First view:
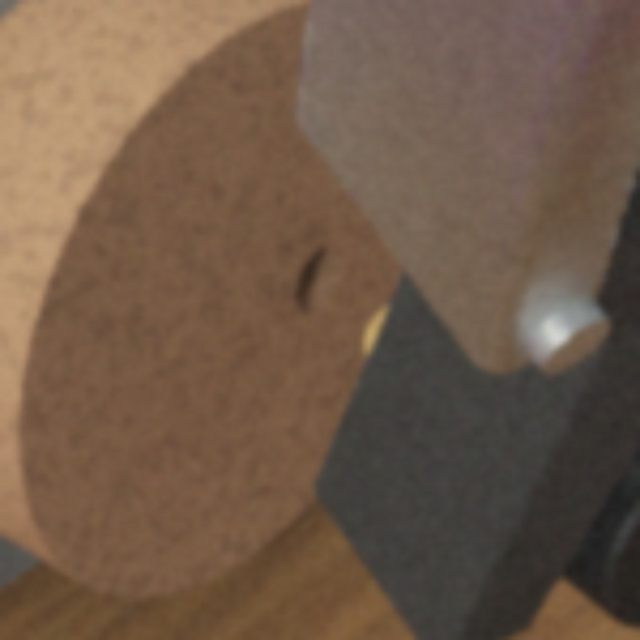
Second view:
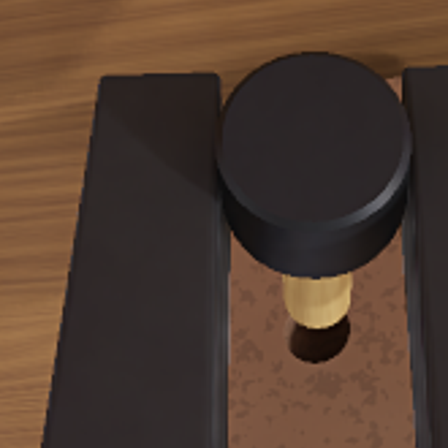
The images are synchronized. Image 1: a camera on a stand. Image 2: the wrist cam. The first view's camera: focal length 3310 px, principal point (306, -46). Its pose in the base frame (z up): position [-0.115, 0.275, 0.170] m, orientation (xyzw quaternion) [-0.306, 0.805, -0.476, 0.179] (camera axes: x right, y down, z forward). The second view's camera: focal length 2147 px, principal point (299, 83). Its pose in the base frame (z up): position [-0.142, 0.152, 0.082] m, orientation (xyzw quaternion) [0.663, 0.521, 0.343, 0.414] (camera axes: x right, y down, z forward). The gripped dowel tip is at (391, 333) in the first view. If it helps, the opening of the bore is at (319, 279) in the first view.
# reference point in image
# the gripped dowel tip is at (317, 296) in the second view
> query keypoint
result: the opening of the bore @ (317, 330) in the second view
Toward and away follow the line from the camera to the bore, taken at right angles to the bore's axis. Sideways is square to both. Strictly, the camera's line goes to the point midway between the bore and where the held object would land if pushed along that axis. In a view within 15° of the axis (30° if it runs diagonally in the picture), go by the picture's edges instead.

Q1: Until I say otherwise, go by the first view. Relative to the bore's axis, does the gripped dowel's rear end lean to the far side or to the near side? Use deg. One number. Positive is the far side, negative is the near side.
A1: -9

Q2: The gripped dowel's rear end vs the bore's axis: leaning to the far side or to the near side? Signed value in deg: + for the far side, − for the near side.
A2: -9

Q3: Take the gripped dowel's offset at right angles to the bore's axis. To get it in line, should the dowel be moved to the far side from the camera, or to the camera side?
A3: To the far side from the camera, 1.6 mm.

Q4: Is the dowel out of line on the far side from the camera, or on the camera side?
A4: On the camera side, 1.6 mm.

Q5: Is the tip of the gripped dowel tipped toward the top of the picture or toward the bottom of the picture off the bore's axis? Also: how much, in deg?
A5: up, 8 deg

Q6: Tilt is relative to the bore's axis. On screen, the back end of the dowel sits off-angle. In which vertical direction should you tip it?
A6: Up

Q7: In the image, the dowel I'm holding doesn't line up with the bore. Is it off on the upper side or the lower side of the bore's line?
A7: lower
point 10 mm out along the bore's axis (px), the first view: (420, 330)
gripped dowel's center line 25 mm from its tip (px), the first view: (614, 501)
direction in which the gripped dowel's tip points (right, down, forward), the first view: [-0.60, -0.38, 0.70]
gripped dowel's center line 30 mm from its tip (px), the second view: (313, 146)
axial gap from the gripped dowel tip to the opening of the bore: 8.8 mm
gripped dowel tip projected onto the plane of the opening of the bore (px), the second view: (340, 330)
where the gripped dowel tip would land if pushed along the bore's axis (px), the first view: (302, 288)
